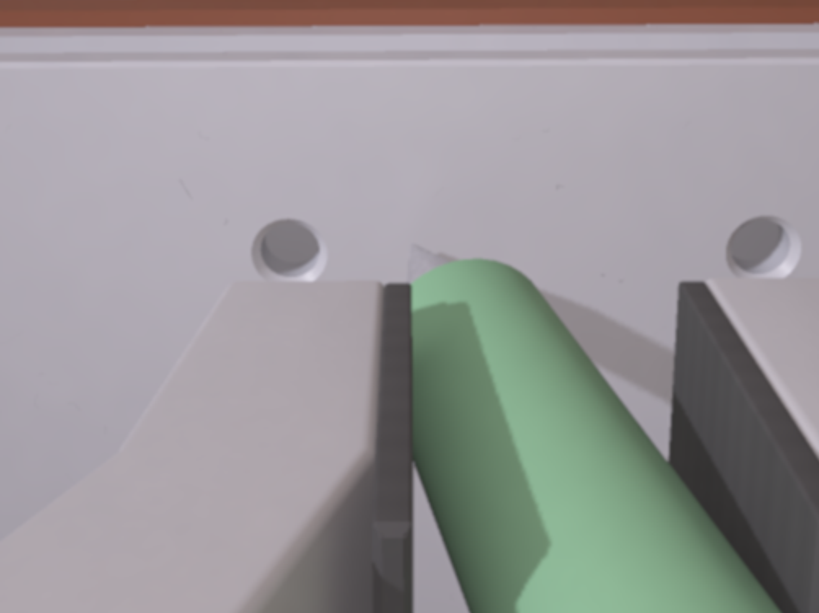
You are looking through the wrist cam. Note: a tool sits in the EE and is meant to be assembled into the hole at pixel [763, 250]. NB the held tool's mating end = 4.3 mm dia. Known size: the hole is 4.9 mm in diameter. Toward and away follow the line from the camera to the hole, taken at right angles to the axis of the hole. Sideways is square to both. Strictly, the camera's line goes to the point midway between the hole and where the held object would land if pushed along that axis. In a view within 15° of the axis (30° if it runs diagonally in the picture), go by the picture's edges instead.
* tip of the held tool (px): [413, 247]
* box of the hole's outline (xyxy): [733, 223, 793, 277]
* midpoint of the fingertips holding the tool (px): [540, 422]
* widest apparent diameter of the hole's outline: 60 px
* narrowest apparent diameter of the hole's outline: 53 px
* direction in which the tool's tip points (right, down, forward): [-0.24, -0.24, 0.94]
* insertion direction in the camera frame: [-0.01, -0.25, 0.97]
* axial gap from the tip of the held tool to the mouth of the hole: 1.3 mm
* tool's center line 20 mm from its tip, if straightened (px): [414, 391]
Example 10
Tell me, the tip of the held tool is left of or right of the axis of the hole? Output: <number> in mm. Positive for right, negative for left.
-26.5
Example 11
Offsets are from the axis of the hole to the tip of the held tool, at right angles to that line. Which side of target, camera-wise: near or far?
Near.
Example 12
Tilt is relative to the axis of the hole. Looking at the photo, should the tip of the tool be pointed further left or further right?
It should be pointed further right.
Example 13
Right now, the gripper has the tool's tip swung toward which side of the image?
Left
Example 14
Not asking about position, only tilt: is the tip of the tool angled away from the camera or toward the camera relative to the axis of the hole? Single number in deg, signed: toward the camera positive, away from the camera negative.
+5
